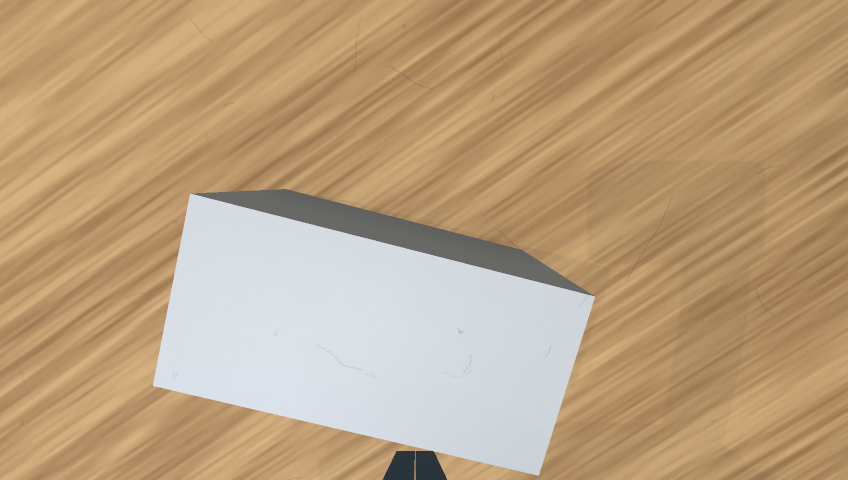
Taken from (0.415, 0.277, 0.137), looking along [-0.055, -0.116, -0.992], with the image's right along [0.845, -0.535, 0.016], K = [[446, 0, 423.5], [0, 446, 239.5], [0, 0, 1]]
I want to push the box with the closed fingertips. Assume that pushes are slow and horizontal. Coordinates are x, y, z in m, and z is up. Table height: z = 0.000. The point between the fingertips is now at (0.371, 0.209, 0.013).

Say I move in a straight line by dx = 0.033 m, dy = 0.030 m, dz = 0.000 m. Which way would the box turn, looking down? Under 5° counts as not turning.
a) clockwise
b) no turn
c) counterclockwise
c

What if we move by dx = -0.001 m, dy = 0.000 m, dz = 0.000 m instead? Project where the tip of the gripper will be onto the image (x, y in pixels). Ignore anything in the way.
(413, 457)

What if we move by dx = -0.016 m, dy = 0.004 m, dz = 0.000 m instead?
(360, 474)

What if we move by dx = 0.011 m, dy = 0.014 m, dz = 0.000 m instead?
(420, 401)
